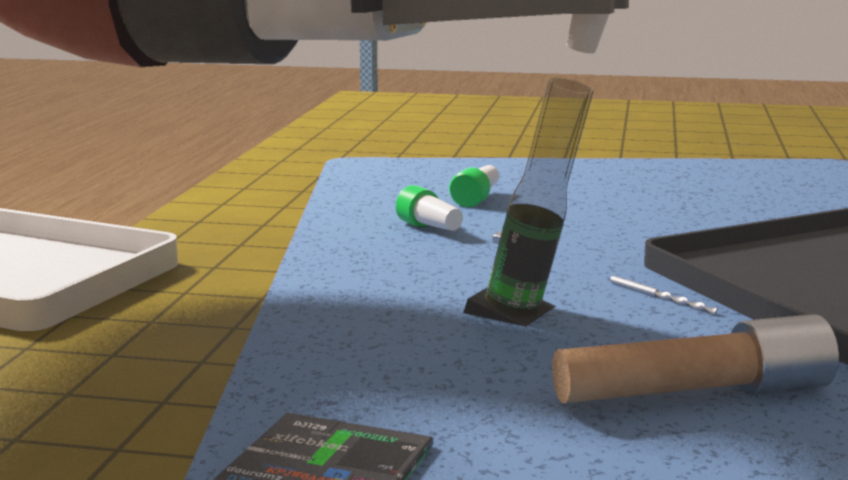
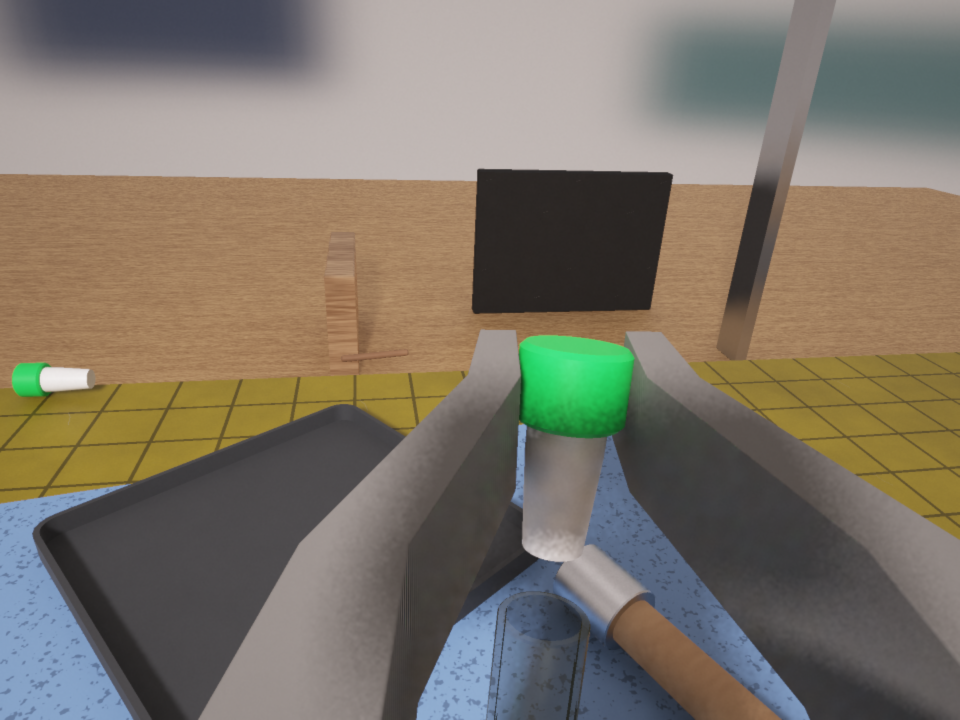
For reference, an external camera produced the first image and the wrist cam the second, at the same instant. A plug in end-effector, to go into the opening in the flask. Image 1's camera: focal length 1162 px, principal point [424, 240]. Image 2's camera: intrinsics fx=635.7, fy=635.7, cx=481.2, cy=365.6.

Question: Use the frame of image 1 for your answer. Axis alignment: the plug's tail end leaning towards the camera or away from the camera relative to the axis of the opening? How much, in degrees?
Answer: 0 degrees
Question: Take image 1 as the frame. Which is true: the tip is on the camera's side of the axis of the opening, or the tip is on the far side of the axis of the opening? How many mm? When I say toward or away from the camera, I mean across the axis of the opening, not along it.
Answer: 0 mm
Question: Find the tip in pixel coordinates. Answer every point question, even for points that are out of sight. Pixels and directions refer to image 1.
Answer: [580, 48]
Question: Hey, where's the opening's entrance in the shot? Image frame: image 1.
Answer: [571, 85]
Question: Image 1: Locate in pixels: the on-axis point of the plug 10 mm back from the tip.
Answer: [587, 24]
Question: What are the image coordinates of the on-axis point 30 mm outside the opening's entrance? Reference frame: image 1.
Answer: [590, 12]
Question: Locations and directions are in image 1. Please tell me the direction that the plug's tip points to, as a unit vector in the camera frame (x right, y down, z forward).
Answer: [-0.21, 0.89, 0.41]
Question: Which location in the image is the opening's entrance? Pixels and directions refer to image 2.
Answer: [543, 616]
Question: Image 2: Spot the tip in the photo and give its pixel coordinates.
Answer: [552, 546]
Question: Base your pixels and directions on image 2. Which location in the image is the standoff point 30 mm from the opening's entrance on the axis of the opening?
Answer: [561, 474]
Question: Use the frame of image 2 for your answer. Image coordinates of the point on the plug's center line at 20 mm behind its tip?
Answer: [564, 448]
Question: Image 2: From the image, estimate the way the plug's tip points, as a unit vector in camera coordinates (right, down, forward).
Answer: [-0.09, 0.97, 0.20]
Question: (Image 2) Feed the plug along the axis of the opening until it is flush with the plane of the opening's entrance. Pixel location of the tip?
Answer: [543, 616]
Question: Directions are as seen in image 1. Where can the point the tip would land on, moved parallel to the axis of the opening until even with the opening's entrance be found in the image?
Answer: [570, 85]
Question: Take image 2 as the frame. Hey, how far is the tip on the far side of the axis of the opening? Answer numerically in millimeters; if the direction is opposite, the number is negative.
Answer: 0
